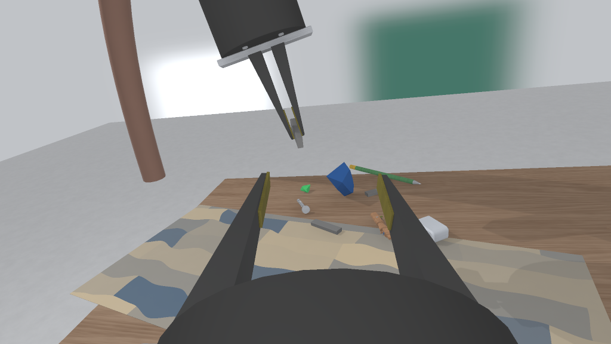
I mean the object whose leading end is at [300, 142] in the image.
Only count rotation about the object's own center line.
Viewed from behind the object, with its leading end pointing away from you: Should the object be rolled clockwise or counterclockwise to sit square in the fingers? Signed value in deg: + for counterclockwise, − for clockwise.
-12

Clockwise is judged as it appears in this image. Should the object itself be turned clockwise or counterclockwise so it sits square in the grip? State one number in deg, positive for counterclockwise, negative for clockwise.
12
